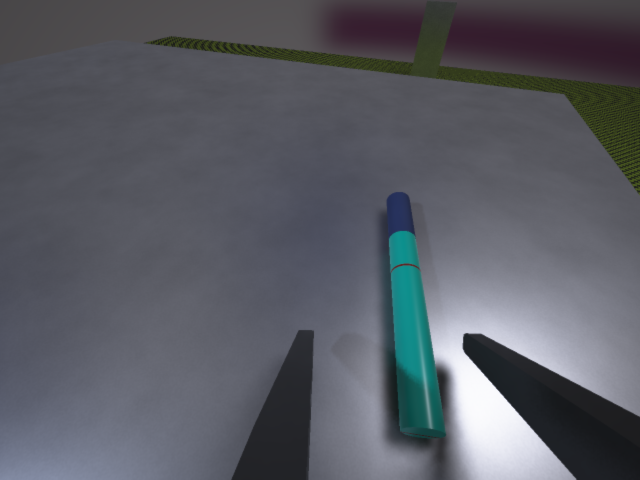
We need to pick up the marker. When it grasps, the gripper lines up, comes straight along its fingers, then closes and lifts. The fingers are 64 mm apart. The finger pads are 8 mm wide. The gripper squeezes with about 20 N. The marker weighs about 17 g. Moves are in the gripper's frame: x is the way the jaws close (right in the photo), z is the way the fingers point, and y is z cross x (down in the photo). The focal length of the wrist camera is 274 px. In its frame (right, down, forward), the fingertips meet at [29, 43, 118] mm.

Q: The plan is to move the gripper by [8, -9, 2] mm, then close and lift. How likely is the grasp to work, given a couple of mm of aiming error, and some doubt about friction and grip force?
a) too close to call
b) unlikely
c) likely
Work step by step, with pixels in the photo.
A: Open fingertips: [331, 317] and [479, 320]
Their height above the table: 21 mm
Way in: clear.
Between the pads: nothing. They close 3 mm to the side of it.
Answer: b

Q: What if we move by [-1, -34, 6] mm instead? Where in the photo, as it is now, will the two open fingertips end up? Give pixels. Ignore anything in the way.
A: [312, 257] and [458, 260]
